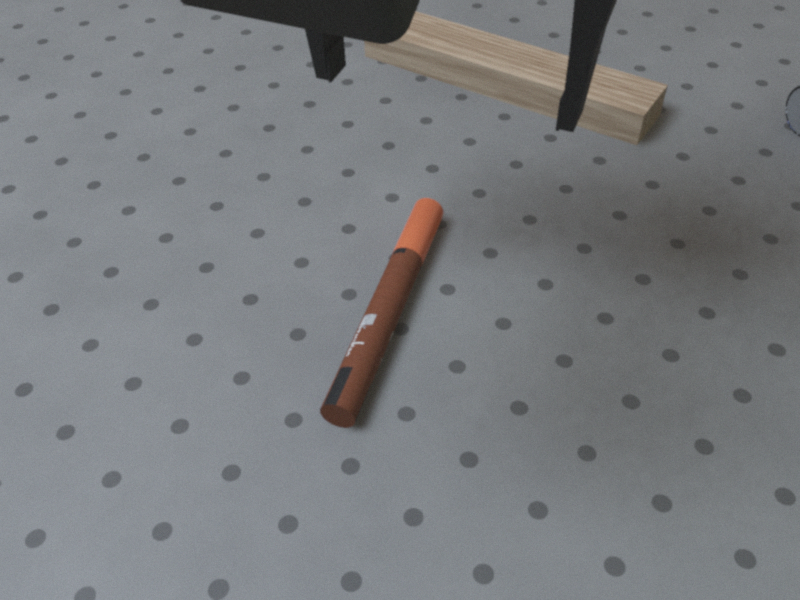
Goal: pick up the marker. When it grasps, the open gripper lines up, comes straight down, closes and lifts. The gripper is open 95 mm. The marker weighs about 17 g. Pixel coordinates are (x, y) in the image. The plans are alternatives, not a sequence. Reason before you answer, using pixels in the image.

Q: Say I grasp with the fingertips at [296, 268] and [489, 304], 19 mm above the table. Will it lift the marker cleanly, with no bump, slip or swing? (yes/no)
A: Way in: clear.
Between the pads: nothing. They close 3 mm short of it.
Answer: no

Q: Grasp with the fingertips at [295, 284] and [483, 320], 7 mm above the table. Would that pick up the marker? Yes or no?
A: Way in: clear.
The fingers overlap it by 10 mm from their tips.
Width at the pads: 15 mm
Once gripped, the pads press on it head-on.
Weight: about 17 g
Center of mass: [388, 300], 1 mm horizontally from the middle of where it's gripped
The pads can hold that.
Answer: Yes
